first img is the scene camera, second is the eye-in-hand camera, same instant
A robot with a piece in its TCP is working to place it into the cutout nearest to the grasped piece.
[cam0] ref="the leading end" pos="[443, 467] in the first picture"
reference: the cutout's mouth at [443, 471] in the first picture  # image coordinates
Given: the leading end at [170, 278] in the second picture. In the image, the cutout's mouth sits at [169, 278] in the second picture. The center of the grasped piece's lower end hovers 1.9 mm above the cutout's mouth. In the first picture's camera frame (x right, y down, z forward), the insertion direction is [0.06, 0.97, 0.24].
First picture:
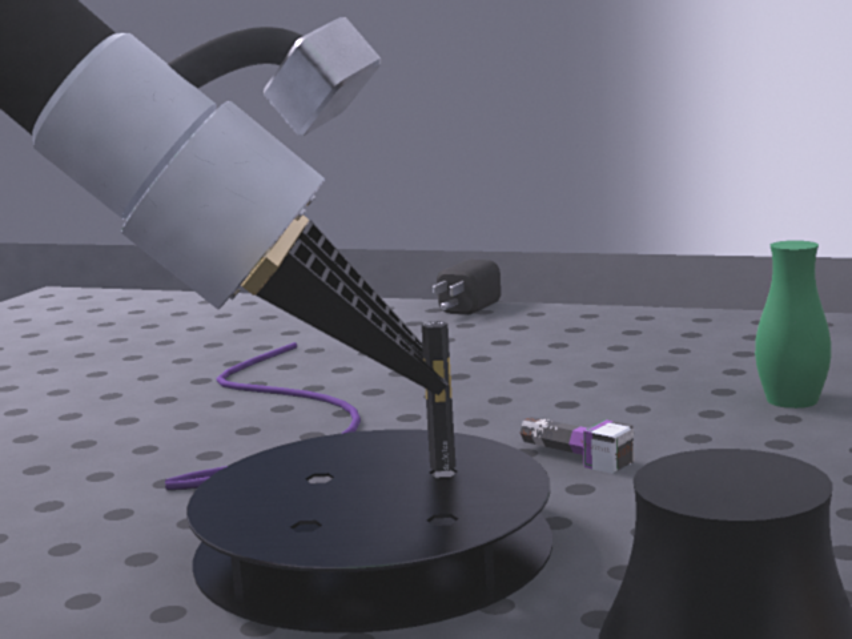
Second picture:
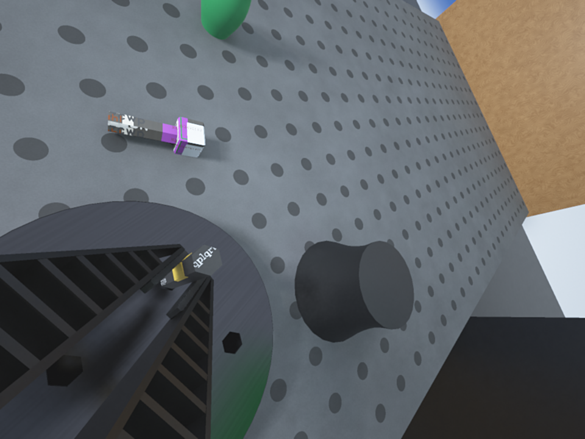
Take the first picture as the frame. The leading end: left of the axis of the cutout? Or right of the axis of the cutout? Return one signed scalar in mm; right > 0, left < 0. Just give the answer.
0
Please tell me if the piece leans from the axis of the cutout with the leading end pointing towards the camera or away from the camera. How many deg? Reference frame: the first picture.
Away, 0.2 deg
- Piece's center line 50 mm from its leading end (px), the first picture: [435, 346]
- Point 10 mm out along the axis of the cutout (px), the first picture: [441, 448]
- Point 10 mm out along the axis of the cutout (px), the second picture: [173, 276]
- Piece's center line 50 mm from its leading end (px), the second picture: [199, 264]
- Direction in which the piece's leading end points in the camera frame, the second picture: [-0.57, 0.28, 0.77]
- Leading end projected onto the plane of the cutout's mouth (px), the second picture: [169, 278]
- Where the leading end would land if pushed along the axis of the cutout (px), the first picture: [443, 471]
